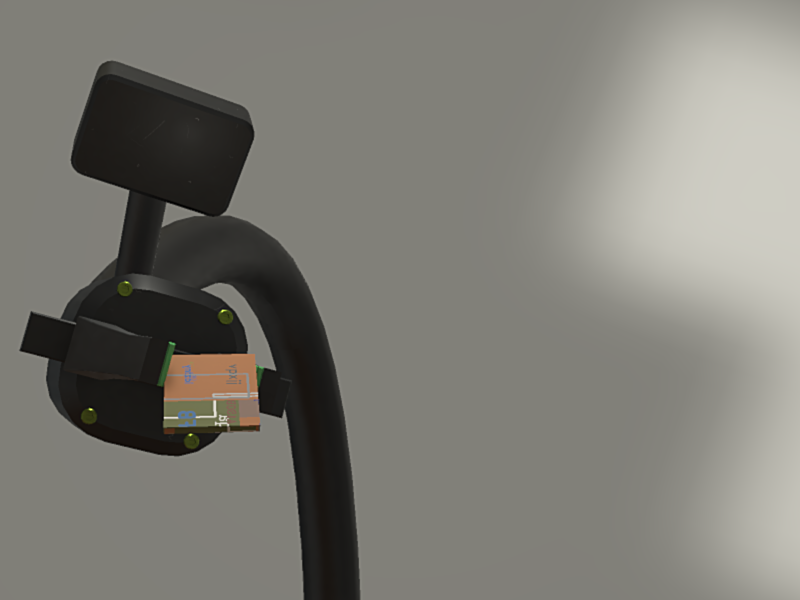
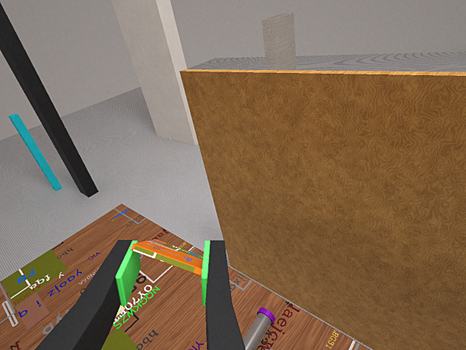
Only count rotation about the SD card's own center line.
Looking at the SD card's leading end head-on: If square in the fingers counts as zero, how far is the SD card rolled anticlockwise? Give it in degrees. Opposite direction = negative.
19
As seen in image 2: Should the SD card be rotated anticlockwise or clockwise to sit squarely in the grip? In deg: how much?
Anticlockwise, 19°
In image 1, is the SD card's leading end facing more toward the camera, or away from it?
Toward
